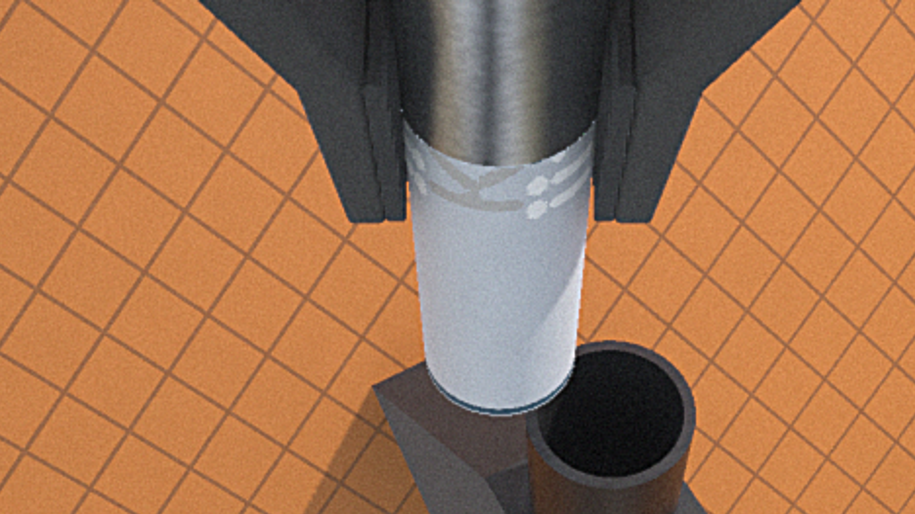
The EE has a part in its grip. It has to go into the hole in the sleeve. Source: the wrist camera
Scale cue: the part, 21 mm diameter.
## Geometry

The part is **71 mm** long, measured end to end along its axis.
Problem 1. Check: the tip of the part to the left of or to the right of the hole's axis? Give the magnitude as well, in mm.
left, 15.8 mm
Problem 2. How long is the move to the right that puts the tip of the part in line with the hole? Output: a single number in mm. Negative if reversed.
15.8
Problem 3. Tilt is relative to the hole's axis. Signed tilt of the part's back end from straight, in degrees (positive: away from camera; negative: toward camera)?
+3°
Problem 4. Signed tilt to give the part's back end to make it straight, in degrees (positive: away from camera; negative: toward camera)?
-3°
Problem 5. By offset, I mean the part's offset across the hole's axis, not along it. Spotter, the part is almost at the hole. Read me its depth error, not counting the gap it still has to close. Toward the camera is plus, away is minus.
-4.6 mm
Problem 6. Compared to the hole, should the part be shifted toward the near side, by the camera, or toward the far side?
Toward the near side, 4.6 mm.
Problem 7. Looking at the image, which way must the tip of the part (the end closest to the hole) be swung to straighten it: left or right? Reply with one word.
right
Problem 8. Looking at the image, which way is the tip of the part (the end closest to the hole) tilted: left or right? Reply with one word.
left
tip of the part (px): [499, 354]
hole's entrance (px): [610, 412]
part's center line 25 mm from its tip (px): [499, 231]
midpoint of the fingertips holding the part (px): [499, 155]
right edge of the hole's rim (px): [684, 411]
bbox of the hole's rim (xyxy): [537, 350, 684, 477]
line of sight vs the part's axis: 36 deg
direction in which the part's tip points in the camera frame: [0.00, 0.46, 0.89]
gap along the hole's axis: 8.4 mm
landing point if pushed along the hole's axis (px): [502, 385]
